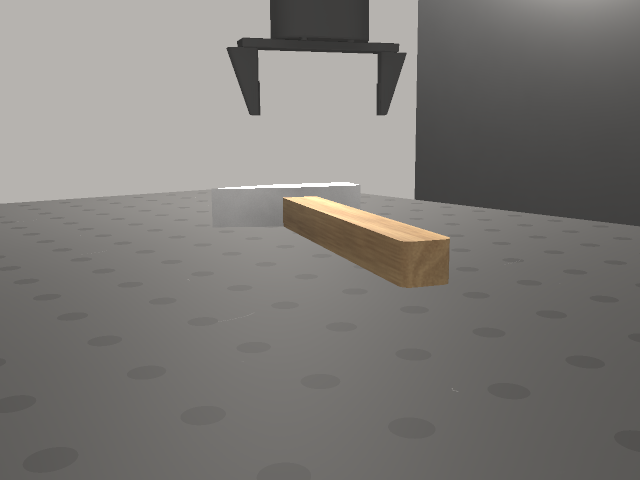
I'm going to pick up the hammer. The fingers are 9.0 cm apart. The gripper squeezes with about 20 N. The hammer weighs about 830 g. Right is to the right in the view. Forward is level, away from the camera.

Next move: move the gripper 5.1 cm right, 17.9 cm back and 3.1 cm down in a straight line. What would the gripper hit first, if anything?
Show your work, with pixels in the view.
Path of the gripper's tip: (320, 115) to (433, 177)
Height above the table: 8.8 cm to 5.7 cm
Nothing is in the way.
Answer: Nothing
